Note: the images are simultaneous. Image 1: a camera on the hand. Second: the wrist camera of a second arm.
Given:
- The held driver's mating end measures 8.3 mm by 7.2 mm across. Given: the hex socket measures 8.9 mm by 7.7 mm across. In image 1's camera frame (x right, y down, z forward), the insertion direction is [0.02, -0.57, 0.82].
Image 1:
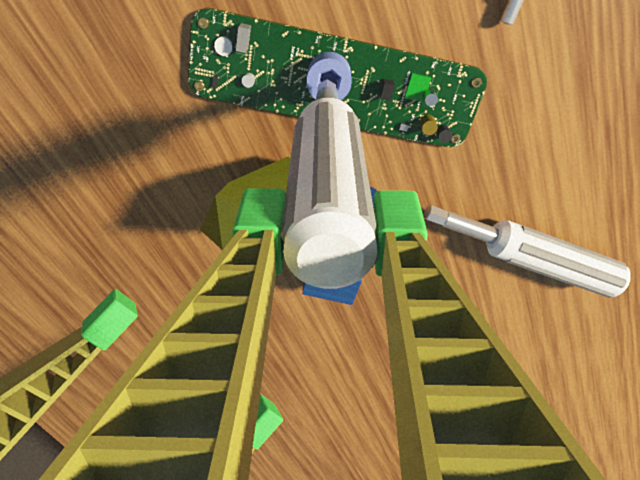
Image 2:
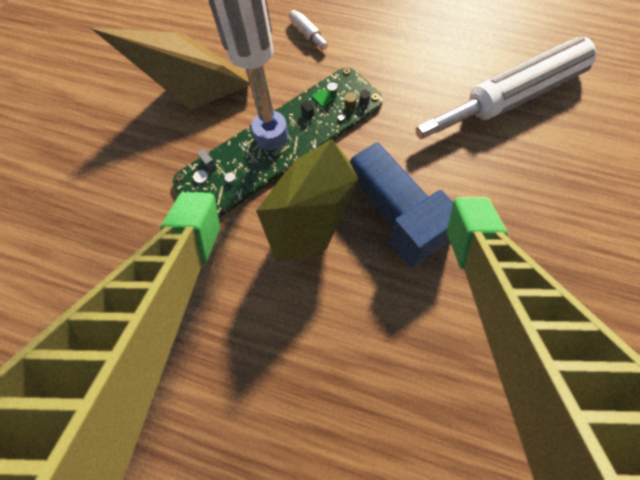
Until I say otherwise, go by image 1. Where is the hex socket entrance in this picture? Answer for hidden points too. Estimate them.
(329, 81)
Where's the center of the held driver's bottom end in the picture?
(326, 89)
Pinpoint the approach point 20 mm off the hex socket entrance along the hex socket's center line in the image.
(329, 97)
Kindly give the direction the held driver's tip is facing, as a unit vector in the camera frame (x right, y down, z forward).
[0.00, -0.55, 0.83]
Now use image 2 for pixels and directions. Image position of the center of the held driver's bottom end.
(266, 117)
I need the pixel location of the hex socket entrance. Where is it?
(268, 124)
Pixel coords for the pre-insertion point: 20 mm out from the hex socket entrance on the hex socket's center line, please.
(262, 98)
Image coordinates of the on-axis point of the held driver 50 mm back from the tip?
(246, 34)
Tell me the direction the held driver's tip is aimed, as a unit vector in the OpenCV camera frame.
[0.03, 0.41, 0.91]
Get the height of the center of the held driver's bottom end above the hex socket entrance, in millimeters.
7.4 mm
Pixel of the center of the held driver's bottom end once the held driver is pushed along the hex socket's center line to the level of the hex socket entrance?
(268, 126)
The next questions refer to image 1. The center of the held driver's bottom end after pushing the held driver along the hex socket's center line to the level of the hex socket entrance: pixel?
(326, 83)
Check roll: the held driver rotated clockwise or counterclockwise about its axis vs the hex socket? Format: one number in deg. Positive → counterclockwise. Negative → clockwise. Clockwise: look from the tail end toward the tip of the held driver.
11
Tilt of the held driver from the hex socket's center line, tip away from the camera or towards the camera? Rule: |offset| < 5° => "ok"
ok
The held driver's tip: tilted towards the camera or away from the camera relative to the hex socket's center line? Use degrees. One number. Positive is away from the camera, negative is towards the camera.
1
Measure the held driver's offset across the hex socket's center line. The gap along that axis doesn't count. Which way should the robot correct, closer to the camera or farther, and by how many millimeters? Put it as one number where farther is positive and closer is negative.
-0.9 mm
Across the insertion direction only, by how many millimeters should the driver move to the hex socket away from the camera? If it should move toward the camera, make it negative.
-0.9 mm
